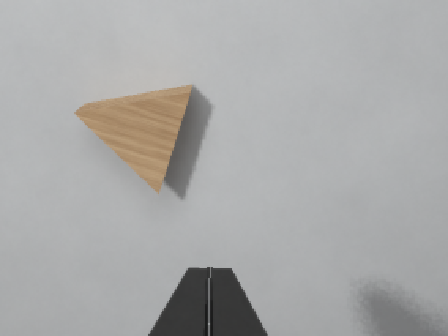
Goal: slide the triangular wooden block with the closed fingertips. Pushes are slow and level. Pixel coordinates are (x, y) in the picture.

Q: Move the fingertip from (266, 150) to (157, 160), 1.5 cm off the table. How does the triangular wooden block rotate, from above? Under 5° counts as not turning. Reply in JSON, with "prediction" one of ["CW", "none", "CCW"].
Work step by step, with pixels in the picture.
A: In the picture, it goes mostly left.
The center of mass is at (144, 128).
The push's line passes below the center of mass.
Pushing left, below the center of mass, turns it clockwise.
Answer: {"prediction": "CW"}
